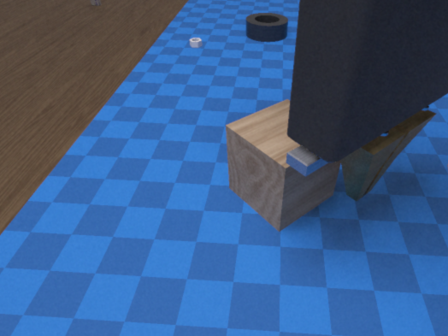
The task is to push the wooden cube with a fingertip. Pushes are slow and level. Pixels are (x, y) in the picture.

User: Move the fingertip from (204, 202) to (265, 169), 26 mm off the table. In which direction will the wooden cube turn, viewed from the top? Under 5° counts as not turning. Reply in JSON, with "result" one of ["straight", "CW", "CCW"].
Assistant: {"result": "straight"}
